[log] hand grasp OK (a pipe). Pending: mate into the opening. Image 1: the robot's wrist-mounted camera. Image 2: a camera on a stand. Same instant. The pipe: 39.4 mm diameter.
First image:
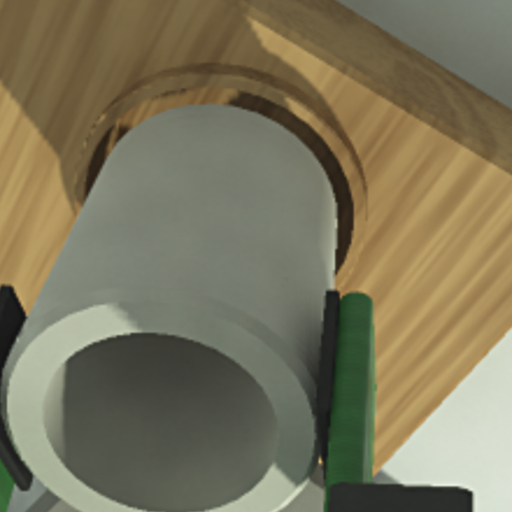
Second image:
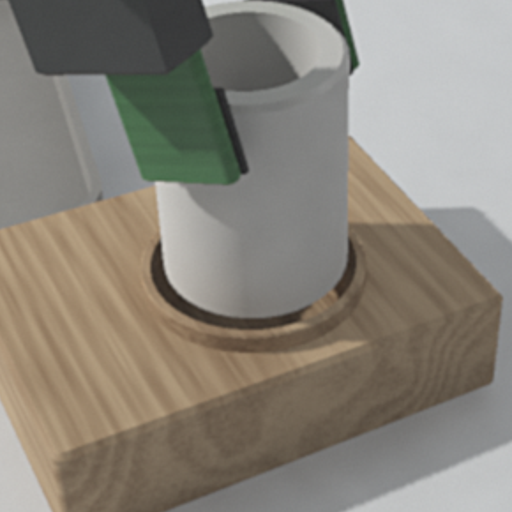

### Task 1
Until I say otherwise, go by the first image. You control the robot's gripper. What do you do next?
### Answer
It's lined up and straight, so slide it straight in.
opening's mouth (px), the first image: (218, 215)
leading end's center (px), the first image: (215, 217)
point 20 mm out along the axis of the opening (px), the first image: (196, 281)
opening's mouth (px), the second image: (254, 260)
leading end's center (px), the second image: (256, 254)
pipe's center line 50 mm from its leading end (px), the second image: (246, 58)
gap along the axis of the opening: 1.9 mm
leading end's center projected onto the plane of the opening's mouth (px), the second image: (256, 261)
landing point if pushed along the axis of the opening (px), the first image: (217, 212)
